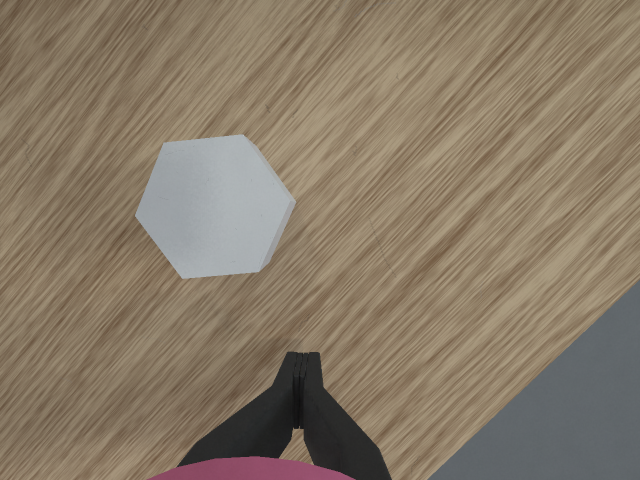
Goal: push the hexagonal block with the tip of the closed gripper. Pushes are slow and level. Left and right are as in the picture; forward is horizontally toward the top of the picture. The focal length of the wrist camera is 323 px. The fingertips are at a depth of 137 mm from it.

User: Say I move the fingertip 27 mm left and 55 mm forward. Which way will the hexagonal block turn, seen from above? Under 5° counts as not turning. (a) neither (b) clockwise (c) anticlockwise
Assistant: a

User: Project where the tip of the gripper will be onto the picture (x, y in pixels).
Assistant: [237, 246]

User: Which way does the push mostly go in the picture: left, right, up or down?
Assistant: up
